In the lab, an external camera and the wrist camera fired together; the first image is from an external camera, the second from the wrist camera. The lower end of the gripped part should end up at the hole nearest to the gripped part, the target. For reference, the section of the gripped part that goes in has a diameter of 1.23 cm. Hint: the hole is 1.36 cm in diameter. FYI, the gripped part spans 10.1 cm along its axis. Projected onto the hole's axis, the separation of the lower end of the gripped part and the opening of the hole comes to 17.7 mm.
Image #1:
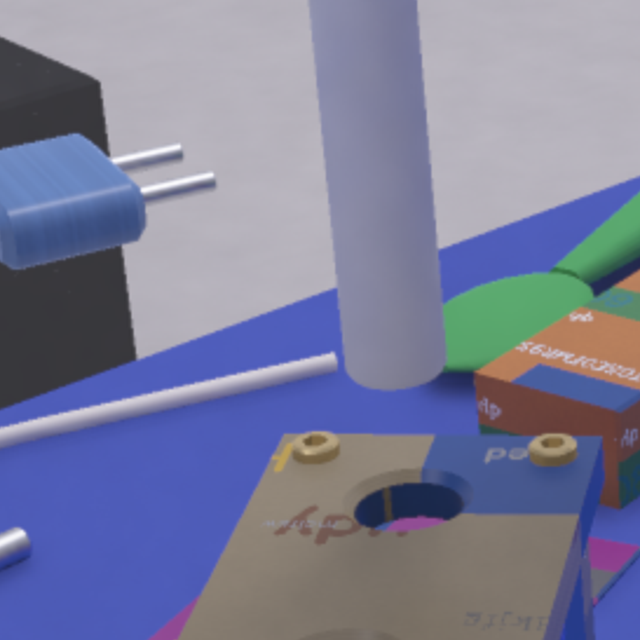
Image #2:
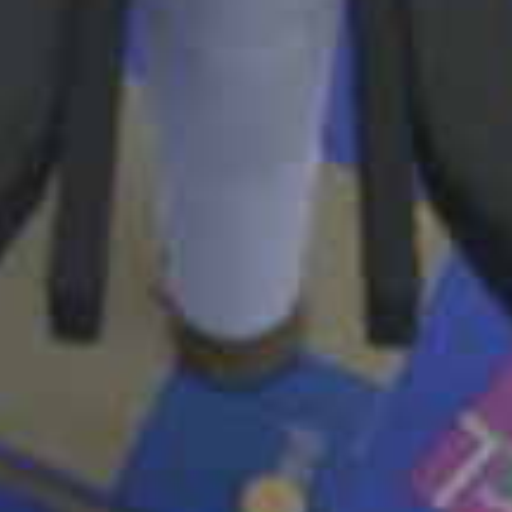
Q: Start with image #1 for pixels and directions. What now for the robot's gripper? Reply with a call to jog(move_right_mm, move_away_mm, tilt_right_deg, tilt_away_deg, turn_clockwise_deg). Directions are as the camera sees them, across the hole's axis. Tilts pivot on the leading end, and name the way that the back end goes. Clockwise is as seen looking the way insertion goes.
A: jog(-0.1, 0.0, 0, 0, 0)
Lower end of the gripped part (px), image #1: (396, 369)
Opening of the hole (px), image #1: (408, 498)
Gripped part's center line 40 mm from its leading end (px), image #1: (367, 57)
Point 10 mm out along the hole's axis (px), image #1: (401, 426)
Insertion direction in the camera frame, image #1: [0.03, 0.92, 0.40]
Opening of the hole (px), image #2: (234, 318)
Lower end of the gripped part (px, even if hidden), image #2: (234, 277)
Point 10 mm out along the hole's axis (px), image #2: (234, 295)
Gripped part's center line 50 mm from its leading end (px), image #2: (237, 98)
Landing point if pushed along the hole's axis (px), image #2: (234, 319)
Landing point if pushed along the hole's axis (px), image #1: (408, 498)
